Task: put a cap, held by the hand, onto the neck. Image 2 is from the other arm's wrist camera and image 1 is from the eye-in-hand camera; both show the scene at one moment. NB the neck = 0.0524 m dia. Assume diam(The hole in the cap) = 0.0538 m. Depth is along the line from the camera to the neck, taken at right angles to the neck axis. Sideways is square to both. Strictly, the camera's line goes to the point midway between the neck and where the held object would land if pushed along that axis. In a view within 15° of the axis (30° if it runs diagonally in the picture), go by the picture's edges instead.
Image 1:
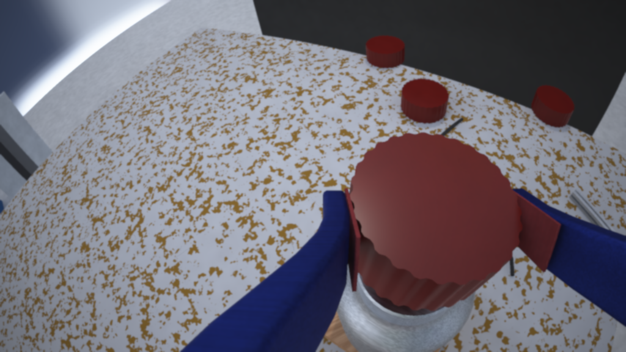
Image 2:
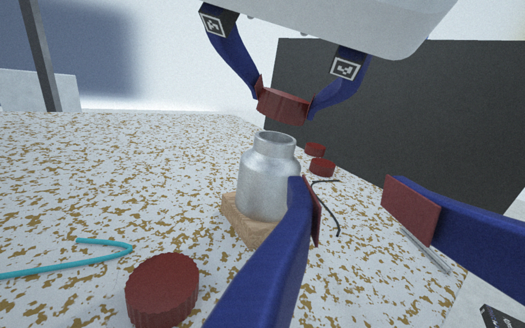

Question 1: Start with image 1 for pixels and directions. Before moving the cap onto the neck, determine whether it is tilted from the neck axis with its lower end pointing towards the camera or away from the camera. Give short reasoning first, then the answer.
If it were straight, the cap would be seen about 28° from end-on
It's seen about 34° from end-on
Its rear end leans 34 - 28 = 6° away from the camera, so its lower end points towards the camera
Answer: Towards
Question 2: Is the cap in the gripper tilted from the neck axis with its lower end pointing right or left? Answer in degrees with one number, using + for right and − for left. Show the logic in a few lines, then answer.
Lower end at [421, 235]
20 mm back along its center line: [437, 205]
If it were straight, that would be at [429, 207]
The difference has a component of 7.1 px right
At about 3.04 px/mm, that's 7.1 / 3.04 = 2.3 mm
Its rear end leans asin(2.3 / 20) = 7° that way, so its lower end points left
Answer: -7
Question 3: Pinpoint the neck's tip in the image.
[413, 260]
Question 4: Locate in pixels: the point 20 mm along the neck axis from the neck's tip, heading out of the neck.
[420, 241]
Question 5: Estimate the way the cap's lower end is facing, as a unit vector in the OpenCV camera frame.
[0.00, 0.63, 0.77]
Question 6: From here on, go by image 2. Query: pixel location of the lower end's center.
[279, 116]
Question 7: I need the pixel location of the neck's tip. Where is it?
[275, 136]
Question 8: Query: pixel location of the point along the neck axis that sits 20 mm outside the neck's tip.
[279, 120]
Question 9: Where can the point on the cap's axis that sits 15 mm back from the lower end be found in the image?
[284, 103]
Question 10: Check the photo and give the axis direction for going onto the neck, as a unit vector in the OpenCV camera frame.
[-0.16, 0.90, 0.41]
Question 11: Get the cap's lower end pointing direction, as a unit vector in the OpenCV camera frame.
[-0.30, 0.86, 0.41]
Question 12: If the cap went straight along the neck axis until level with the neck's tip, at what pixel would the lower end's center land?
[275, 136]
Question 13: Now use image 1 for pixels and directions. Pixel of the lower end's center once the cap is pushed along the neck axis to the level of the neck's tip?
[413, 260]
